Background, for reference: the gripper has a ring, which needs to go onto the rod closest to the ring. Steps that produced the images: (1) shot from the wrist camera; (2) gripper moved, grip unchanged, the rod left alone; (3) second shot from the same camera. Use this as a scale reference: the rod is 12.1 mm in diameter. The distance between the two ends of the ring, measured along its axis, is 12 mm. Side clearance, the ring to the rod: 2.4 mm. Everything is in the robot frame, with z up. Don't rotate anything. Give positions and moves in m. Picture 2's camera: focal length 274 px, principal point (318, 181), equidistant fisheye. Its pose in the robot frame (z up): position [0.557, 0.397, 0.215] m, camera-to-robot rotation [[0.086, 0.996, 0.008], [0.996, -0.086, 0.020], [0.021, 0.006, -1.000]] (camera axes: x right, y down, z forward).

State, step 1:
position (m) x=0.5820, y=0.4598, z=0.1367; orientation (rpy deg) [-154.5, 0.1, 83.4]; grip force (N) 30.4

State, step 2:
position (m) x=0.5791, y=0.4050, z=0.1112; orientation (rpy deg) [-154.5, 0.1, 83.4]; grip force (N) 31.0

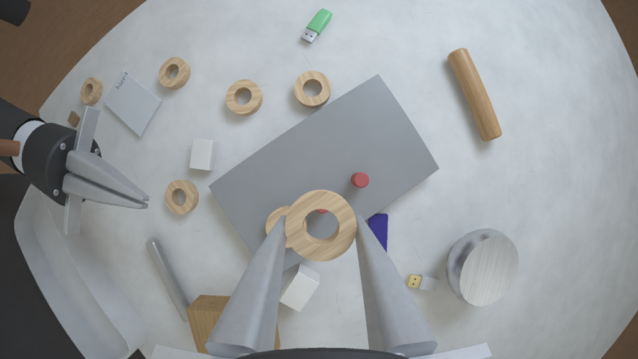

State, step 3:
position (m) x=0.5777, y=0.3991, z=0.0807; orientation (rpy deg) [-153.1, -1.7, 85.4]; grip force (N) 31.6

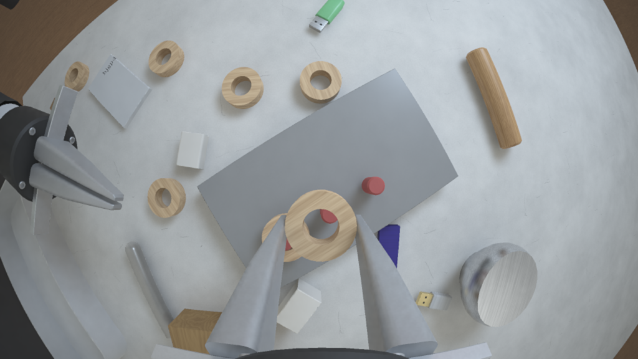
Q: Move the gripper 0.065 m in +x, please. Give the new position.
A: x=0.6427, y=0.3991, z=0.0807

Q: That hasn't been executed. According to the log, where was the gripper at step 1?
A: x=0.5820, y=0.4598, z=0.1367

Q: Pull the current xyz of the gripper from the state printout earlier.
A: x=0.5777, y=0.3991, z=0.0807
